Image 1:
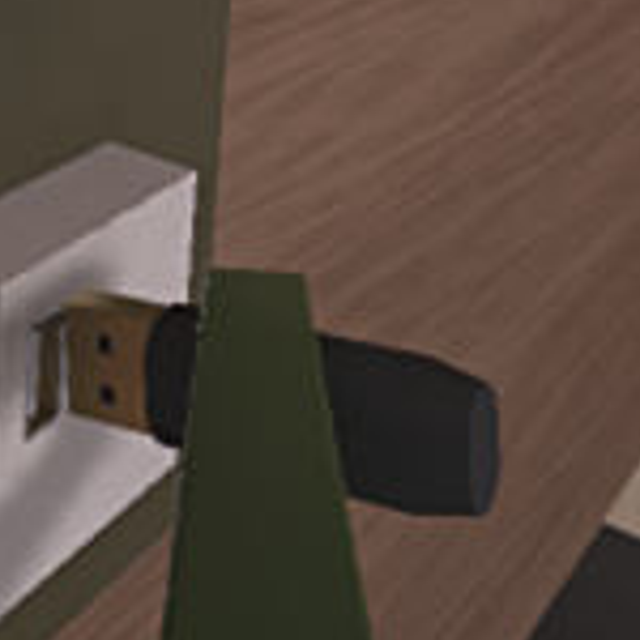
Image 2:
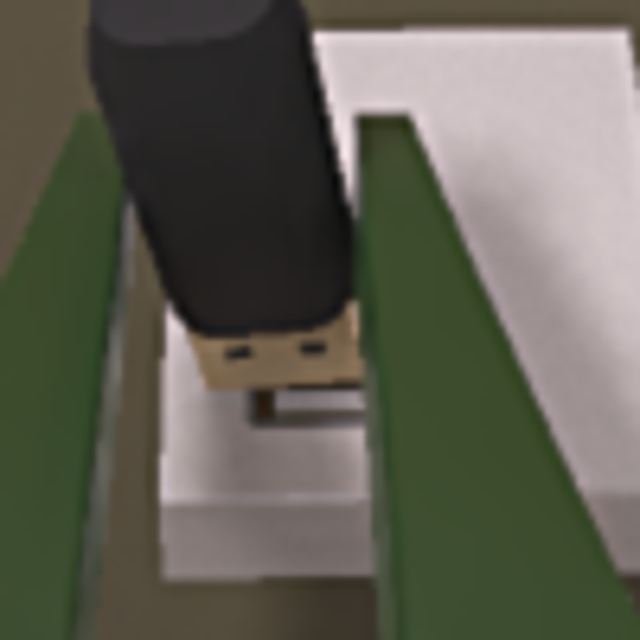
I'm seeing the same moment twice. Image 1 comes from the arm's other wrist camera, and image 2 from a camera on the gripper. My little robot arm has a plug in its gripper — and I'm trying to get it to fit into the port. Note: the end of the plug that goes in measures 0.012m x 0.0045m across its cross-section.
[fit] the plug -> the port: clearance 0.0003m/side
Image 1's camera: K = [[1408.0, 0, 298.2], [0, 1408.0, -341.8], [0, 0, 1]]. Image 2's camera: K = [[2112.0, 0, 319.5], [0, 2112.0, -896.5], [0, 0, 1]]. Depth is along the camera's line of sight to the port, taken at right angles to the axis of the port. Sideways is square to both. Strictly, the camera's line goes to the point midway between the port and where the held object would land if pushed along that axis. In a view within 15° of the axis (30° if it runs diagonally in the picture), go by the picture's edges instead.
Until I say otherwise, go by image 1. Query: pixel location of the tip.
[77, 349]
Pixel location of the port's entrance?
[44, 372]
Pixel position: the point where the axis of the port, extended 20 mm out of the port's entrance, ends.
[193, 441]
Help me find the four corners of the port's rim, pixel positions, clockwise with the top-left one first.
[32, 327], [63, 307], [56, 415], [25, 438]
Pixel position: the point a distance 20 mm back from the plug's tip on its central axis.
[232, 387]
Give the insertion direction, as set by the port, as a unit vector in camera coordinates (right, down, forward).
[-0.86, -0.10, 0.51]
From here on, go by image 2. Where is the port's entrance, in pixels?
[339, 381]
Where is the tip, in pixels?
[286, 354]
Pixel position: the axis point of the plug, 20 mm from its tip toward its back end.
[247, 216]
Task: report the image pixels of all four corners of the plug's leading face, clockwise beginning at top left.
[206, 328], [367, 316], [369, 381], [204, 393]
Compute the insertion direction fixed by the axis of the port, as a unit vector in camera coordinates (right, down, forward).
[-0.03, 0.81, 0.59]
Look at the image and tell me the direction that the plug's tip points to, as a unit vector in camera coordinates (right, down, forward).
[0.12, 0.81, 0.58]
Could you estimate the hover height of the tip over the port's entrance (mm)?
4.1 mm
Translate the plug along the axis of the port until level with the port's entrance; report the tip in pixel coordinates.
[285, 379]
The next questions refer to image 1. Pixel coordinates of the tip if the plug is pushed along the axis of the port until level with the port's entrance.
[48, 336]
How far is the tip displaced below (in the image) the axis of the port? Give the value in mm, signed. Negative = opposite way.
-3.3
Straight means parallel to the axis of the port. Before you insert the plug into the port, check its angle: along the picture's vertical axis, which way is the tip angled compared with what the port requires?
Down
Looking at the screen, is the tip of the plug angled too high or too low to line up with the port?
Too low
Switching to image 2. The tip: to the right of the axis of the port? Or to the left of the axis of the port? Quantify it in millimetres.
Left, 4.0 mm
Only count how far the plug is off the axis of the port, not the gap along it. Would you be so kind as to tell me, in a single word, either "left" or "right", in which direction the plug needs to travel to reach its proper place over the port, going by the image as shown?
right
